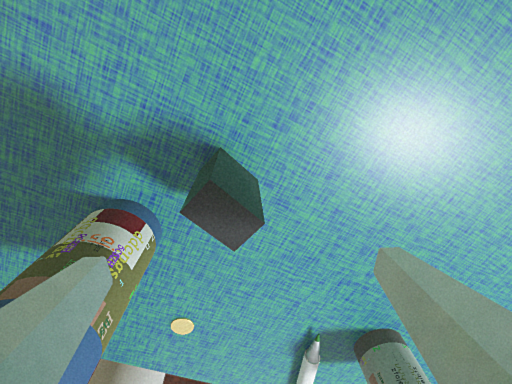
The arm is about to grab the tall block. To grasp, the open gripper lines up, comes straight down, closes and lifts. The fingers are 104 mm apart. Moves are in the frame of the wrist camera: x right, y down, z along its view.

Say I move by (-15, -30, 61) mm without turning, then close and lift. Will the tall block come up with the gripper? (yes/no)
yes

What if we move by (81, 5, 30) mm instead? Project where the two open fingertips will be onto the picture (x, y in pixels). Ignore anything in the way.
(306, 261) and (504, 254)

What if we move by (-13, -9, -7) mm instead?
(58, 249) and (349, 240)
